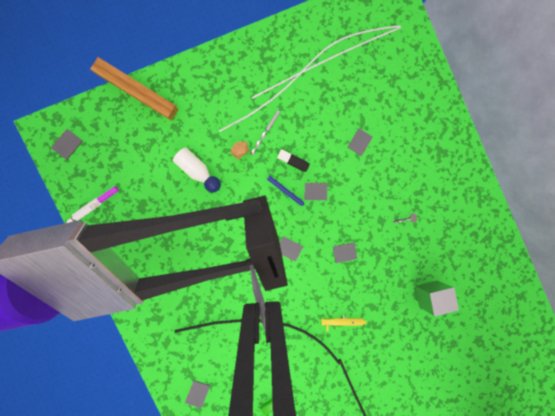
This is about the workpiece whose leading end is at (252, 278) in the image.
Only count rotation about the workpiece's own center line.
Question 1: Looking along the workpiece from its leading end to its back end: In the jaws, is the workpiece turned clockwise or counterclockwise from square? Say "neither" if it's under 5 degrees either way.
neither
